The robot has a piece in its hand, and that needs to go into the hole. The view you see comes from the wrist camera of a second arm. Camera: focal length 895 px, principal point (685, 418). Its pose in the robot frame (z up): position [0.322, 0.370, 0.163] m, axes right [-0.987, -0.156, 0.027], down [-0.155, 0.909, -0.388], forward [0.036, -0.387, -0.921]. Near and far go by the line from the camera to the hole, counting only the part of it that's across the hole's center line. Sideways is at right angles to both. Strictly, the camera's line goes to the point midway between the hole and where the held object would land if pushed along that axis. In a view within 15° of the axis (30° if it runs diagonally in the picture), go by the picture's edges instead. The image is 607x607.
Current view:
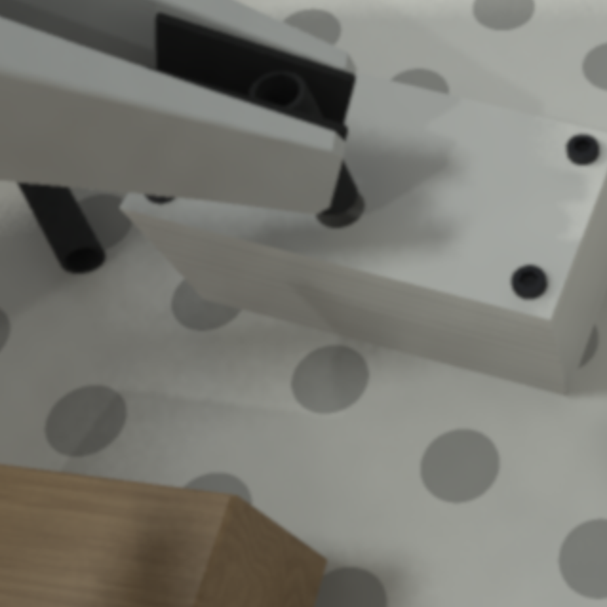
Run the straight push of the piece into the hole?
Yes. It's lined up and straight, so push it straight in.

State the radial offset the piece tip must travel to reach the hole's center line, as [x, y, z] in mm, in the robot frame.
[0.0, 0.2, 0.0]
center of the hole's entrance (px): (339, 207)
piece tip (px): (333, 195)
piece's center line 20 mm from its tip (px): (289, 113)
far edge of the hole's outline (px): (330, 189)
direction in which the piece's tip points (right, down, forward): [-0.03, 0.39, 0.92]
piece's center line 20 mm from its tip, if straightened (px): (289, 113)
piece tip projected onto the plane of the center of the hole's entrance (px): (339, 206)
